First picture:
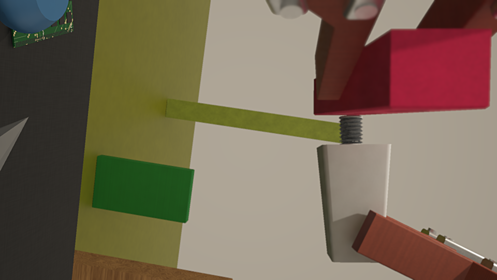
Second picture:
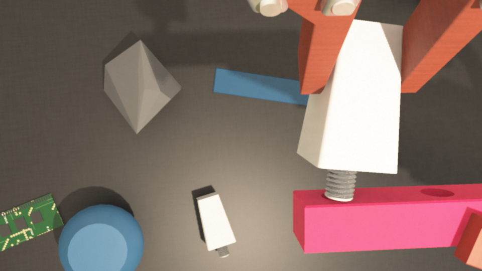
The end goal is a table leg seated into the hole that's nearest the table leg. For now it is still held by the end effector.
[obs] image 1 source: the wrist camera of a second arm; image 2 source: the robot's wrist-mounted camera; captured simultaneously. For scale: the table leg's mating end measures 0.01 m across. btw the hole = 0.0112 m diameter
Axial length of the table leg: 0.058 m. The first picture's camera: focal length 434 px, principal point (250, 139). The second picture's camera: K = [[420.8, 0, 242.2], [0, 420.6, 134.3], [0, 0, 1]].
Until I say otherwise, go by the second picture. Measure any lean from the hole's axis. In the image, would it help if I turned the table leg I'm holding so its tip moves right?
Yes
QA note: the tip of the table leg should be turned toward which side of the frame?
Right
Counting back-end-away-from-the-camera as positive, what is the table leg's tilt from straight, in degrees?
2 degrees
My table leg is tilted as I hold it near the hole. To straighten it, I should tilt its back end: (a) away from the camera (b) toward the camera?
b
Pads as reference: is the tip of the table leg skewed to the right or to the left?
left
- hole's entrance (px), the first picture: (342, 115)
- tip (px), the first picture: (350, 116)
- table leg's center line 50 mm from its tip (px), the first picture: (353, 238)
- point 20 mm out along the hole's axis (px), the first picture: (342, 163)
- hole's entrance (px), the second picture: (337, 196)
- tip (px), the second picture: (338, 197)
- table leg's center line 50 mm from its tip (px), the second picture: (358, 49)
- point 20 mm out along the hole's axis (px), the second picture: (338, 139)
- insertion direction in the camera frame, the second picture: [0.02, 0.99, 0.14]
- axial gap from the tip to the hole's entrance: 0.7 mm
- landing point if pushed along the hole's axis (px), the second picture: (338, 199)
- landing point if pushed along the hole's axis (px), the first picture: (350, 115)
